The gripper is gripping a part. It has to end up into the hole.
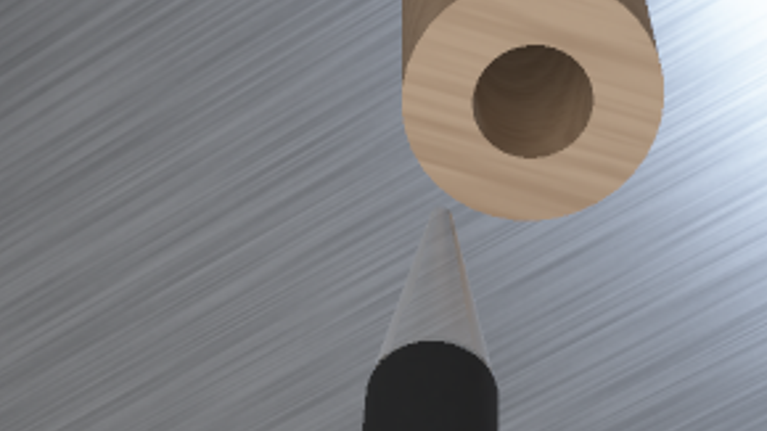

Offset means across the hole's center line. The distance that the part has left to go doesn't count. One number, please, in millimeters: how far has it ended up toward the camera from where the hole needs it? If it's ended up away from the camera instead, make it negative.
-1 mm
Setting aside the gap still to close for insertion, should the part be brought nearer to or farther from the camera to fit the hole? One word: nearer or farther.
nearer
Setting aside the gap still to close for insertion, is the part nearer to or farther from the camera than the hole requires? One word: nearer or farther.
farther
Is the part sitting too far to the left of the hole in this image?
Yes
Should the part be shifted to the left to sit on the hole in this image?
No
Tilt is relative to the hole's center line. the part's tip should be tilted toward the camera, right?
yes
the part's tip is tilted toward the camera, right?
no
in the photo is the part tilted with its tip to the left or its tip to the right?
right
